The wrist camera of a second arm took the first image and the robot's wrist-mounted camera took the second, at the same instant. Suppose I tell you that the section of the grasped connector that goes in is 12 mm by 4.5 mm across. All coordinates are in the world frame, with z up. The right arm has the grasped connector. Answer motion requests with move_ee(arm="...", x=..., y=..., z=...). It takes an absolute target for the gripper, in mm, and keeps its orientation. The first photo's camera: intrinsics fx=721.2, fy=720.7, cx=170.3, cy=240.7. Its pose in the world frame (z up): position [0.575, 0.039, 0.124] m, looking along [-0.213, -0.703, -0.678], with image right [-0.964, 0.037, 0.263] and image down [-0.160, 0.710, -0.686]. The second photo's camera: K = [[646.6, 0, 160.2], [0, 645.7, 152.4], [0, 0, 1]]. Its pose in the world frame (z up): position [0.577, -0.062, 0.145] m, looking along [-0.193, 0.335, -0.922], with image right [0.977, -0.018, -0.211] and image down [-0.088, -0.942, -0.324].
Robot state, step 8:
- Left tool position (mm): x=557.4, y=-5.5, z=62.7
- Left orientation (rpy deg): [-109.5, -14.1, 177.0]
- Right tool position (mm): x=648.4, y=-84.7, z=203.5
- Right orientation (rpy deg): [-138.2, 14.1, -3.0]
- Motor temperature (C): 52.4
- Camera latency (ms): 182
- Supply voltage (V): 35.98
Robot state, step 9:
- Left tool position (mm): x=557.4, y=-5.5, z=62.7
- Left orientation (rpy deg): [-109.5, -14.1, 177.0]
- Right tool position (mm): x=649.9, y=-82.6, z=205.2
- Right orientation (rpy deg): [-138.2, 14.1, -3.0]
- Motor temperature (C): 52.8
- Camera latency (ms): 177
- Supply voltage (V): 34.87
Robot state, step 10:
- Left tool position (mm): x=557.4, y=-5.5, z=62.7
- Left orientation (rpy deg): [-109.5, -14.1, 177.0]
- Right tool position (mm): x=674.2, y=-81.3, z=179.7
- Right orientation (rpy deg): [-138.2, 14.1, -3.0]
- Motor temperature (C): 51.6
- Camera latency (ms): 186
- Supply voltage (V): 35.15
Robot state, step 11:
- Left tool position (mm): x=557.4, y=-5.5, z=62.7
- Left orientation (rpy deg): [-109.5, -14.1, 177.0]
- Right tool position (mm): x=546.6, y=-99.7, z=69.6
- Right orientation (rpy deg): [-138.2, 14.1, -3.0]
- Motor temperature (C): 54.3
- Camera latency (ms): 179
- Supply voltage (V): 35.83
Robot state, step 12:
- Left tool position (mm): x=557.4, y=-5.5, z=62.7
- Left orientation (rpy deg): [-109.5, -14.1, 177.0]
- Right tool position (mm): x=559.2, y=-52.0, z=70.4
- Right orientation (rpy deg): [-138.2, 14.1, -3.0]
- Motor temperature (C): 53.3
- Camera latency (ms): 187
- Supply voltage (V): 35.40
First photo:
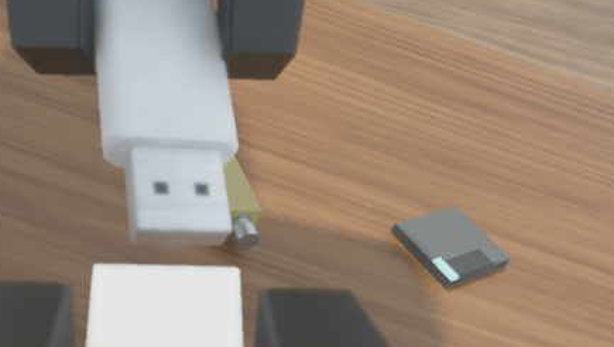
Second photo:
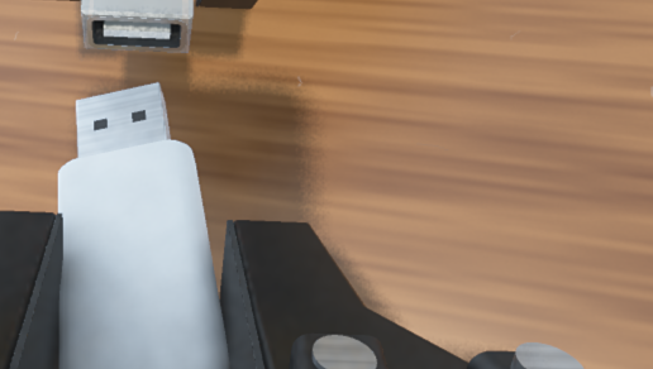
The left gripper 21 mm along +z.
move_ee(arm="left", x=557.4, y=-5.5, z=83.7)
